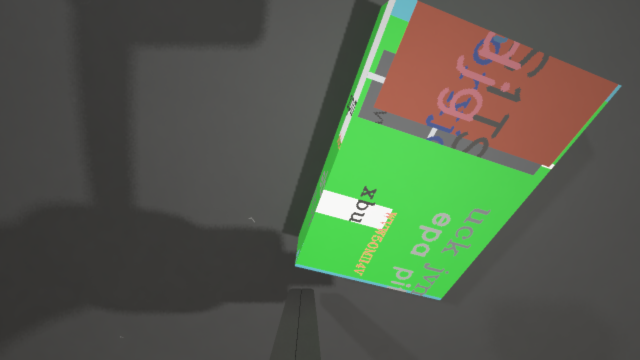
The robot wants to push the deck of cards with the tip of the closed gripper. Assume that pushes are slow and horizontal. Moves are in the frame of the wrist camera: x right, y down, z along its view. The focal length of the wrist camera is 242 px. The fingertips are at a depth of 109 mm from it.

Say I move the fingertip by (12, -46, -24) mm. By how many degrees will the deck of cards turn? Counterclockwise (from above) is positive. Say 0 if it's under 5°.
-21

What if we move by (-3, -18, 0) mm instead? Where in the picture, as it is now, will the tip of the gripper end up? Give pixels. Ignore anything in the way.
(295, 252)
